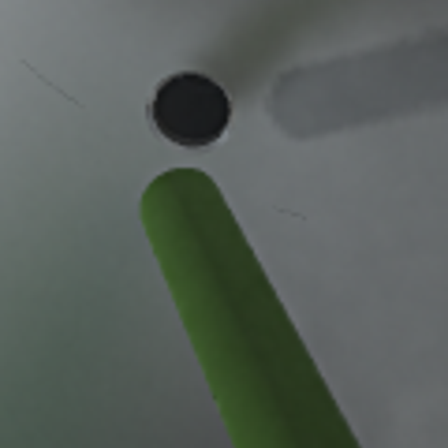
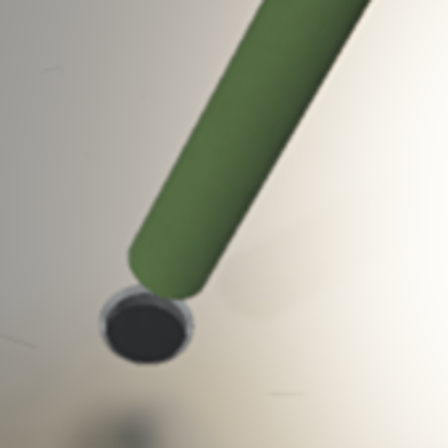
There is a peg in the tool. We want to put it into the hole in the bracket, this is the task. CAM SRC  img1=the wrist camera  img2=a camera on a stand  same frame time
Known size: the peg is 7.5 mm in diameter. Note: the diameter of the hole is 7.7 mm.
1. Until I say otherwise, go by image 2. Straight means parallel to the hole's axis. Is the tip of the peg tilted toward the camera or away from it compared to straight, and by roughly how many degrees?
Toward the camera, 6.7°
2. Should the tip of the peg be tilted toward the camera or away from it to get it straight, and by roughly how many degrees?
Away from the camera, 6.7°
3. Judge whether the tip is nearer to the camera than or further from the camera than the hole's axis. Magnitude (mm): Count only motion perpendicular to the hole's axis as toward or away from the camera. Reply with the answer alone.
nearer, 2.8 mm
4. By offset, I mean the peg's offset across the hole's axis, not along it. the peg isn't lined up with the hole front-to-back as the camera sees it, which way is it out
forward, toward the camera
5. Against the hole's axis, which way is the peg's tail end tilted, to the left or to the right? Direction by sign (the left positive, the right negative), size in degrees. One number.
-17.0
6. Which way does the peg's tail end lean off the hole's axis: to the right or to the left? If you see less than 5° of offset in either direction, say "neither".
right
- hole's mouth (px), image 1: [191, 113]
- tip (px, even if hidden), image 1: [177, 200]
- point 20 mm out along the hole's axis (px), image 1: [166, 203]
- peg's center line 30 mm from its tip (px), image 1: [263, 380]
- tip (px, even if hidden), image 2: [163, 273]
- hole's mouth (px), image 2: [146, 324]
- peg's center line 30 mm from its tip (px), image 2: [289, 48]
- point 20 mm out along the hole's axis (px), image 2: [153, 200]
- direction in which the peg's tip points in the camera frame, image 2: [-0.26, 0.66, 0.71]
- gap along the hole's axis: 13.1 mm
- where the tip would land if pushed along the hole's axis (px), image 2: [158, 351]
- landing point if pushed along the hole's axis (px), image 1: [193, 142]
